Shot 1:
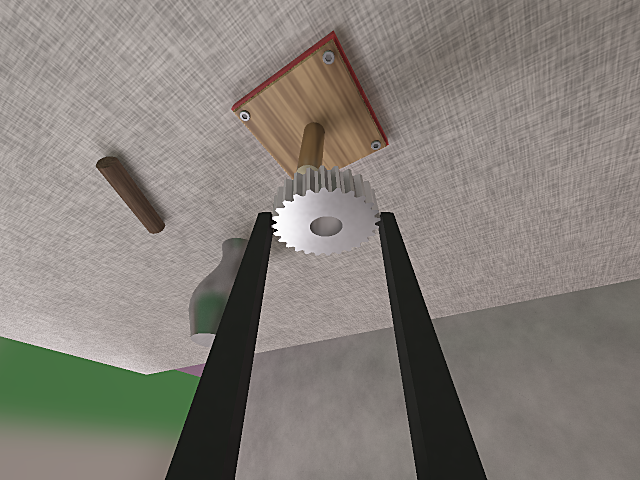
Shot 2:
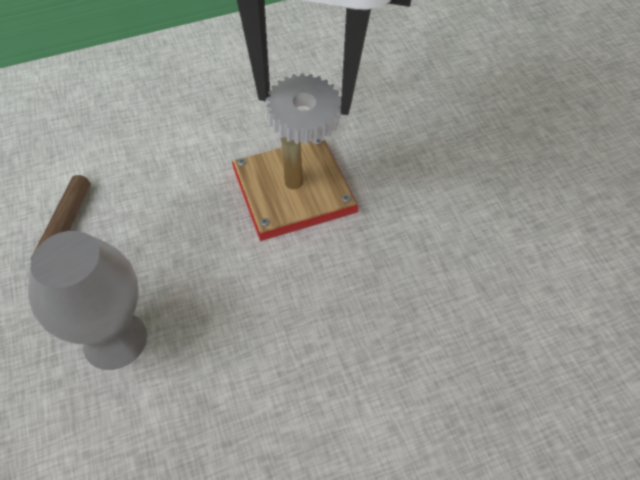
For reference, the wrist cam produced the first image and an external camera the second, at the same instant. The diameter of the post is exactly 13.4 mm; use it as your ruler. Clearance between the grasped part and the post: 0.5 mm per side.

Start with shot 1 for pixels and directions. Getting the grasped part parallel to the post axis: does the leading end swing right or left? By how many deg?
right, 5.3 degrees
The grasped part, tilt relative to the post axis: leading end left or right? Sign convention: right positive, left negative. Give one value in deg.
-5.3
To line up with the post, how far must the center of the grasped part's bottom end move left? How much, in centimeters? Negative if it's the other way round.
+0.96
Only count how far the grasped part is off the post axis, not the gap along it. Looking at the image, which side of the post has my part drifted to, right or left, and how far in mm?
Right, 9.6 mm
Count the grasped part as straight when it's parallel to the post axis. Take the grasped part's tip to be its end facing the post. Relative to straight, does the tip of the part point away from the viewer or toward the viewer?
toward
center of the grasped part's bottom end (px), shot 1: [324, 205]
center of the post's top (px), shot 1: [308, 175]
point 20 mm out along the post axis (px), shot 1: [305, 201]
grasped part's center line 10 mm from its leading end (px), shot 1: [325, 222]
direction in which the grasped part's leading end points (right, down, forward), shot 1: [-0.05, -0.79, 0.61]
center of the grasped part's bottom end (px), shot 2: [303, 114]
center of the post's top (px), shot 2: [290, 138]
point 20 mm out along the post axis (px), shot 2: [289, 116]
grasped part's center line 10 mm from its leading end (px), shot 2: [304, 104]
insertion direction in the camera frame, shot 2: [0.02, 0.58, 0.81]
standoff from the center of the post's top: 2.31 cm
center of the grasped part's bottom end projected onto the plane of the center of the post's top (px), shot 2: [304, 140]
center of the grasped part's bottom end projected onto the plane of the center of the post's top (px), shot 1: [326, 175]
